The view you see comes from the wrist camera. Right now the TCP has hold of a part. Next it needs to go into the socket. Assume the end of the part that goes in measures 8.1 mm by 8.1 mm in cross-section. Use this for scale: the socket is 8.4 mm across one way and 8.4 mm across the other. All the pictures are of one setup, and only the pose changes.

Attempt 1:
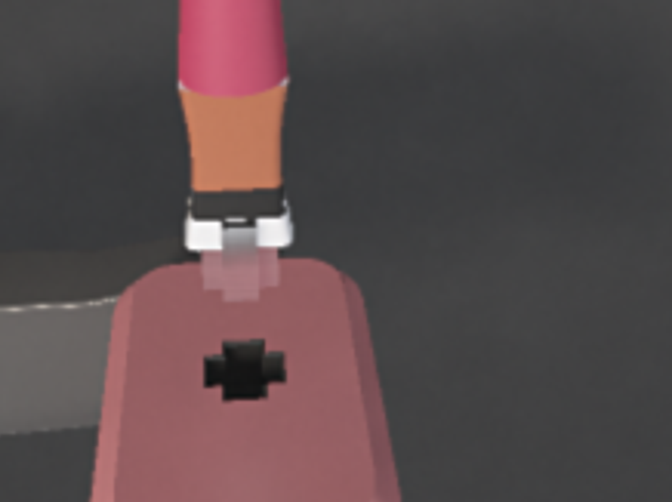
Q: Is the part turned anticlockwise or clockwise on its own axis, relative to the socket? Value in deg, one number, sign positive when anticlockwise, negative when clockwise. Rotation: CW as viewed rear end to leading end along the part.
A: 0.0

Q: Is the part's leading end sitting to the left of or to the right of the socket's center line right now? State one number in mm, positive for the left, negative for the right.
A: 0.0

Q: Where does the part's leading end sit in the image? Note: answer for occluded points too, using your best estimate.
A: (240, 277)

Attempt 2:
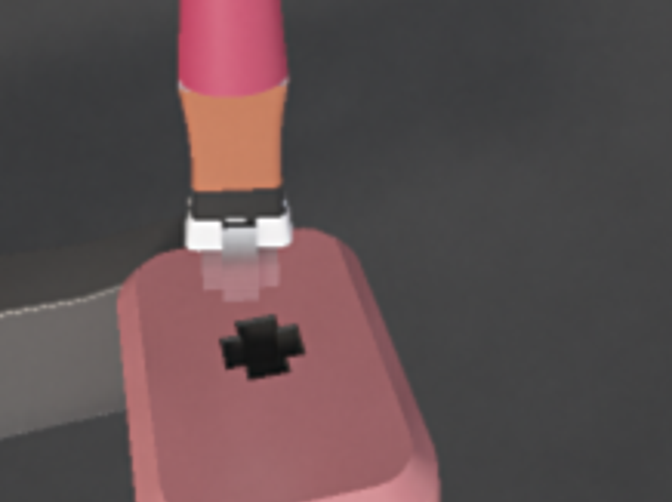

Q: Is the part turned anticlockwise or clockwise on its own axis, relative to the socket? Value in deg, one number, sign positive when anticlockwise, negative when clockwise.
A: -8.2

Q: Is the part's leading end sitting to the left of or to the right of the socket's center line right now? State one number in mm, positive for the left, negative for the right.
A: +1.7

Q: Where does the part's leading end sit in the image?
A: (240, 277)

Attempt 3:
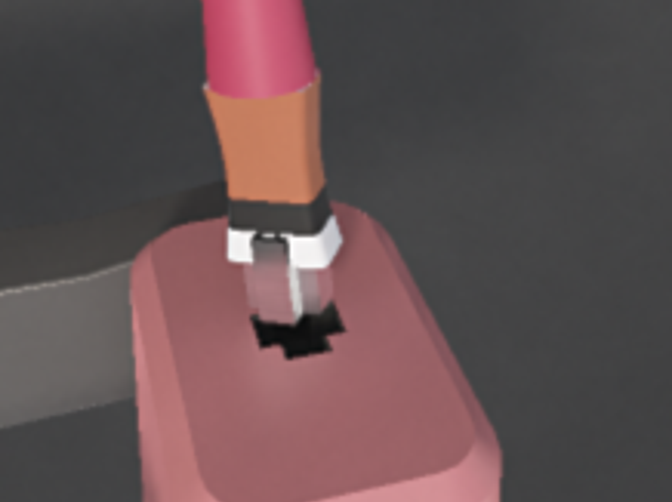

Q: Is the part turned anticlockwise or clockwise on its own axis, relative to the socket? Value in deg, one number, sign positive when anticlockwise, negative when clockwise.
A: -34.6

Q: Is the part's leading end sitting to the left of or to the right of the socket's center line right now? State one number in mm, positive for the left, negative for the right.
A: +0.6

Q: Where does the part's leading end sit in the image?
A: (291, 301)

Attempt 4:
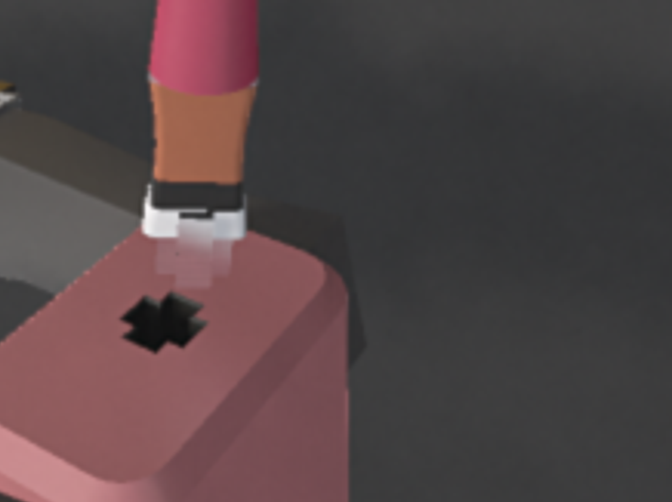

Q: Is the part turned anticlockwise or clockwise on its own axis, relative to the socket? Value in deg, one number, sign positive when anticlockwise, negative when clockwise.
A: +35.4

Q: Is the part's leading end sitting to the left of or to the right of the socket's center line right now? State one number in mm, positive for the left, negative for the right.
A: -3.6

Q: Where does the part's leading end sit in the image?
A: (192, 263)

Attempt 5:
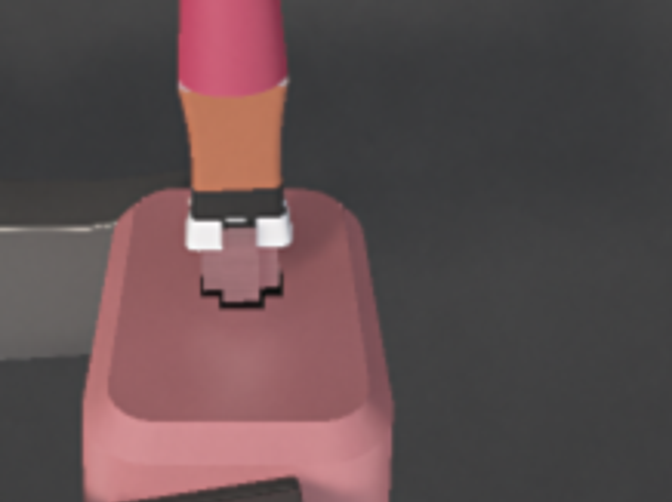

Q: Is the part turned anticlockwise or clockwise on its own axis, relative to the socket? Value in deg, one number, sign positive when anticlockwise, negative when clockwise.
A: +1.4

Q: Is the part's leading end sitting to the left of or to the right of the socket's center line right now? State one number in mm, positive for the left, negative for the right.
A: +0.2

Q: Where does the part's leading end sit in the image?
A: (240, 277)

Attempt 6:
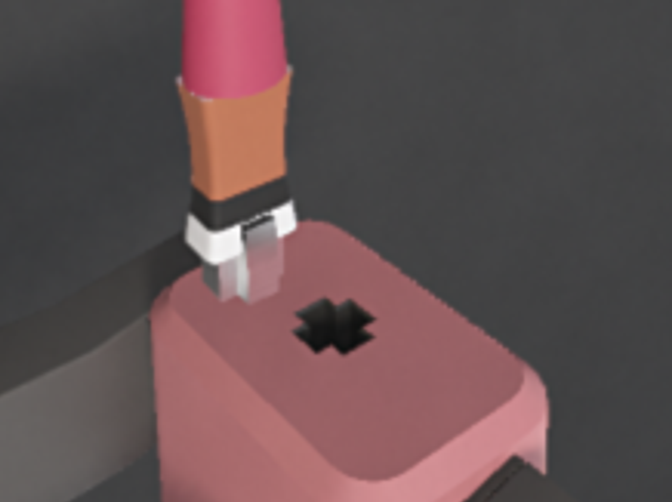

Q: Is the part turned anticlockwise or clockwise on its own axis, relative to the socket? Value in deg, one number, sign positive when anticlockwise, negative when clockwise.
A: -3.0

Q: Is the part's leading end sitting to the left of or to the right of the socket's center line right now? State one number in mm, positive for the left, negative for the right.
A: +9.9

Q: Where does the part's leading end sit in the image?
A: (243, 279)

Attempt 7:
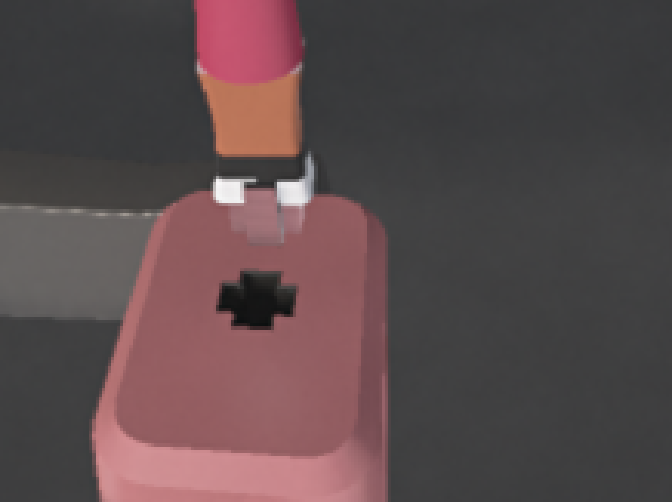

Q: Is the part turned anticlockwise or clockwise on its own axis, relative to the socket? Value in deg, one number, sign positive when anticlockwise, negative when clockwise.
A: +0.9

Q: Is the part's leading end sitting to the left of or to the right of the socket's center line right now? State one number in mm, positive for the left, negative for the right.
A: -1.8

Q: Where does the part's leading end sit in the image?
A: (268, 220)

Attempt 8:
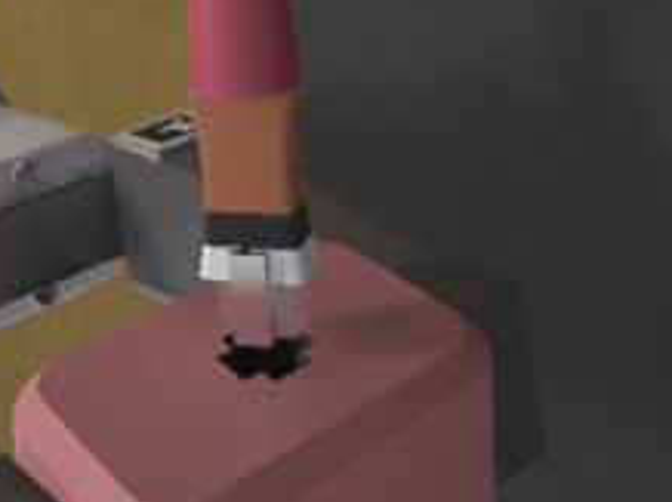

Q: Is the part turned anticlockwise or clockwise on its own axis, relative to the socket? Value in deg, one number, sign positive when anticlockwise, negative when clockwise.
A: +35.9

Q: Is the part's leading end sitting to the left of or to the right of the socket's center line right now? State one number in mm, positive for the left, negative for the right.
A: 0.0

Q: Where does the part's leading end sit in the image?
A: (265, 326)
